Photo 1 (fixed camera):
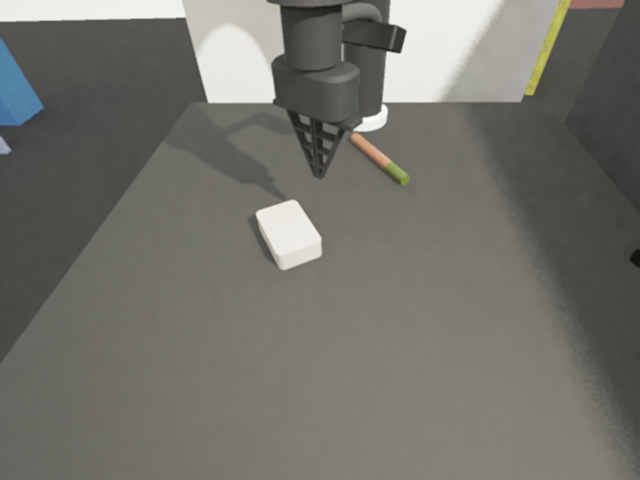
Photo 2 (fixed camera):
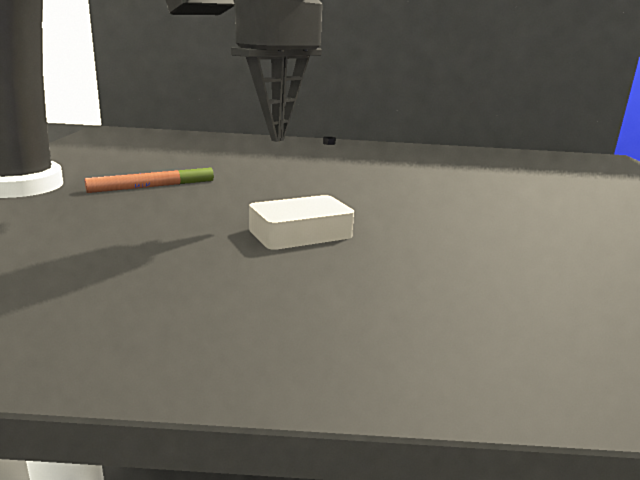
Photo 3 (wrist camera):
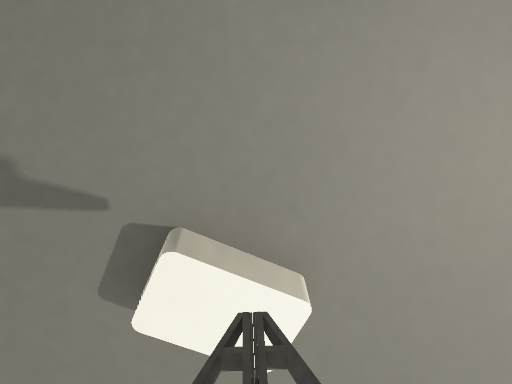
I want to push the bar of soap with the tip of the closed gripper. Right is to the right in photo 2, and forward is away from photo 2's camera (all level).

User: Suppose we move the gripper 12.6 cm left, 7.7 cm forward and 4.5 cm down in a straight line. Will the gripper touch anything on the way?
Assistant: No
